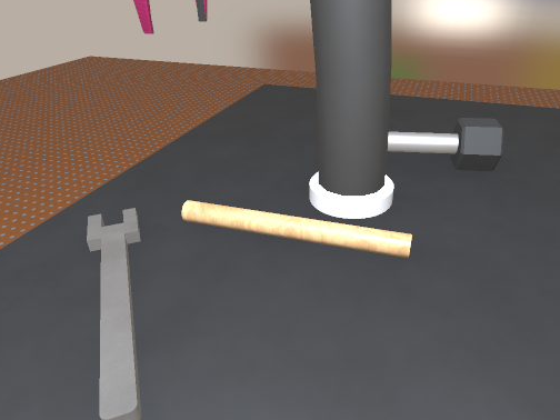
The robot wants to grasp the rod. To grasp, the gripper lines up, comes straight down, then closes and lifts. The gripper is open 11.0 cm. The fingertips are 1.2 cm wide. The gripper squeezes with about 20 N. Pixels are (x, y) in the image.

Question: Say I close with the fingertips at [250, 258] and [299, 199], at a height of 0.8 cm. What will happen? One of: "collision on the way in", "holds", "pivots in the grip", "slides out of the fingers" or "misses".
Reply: holds
